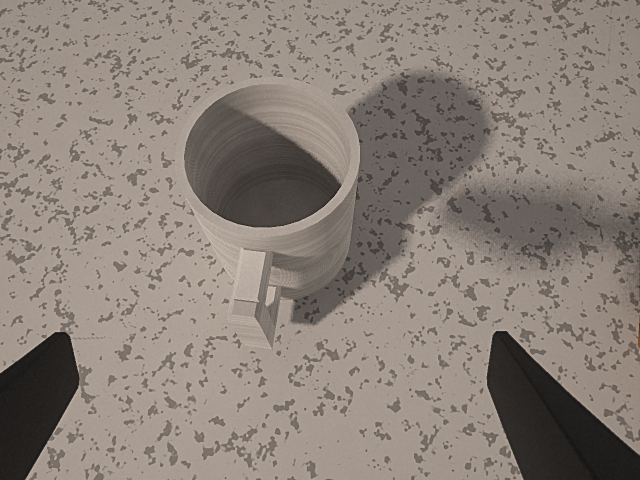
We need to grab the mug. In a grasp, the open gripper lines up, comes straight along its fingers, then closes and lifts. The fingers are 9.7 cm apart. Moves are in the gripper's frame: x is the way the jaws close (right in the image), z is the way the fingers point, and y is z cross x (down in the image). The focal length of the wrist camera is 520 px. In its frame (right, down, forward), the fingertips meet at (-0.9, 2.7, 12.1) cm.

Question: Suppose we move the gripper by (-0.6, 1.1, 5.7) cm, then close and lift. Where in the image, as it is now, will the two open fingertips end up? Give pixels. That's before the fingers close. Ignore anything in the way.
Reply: (136, 285) and (418, 284)

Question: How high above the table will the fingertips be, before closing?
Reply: 8.0 cm

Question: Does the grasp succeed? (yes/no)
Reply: no
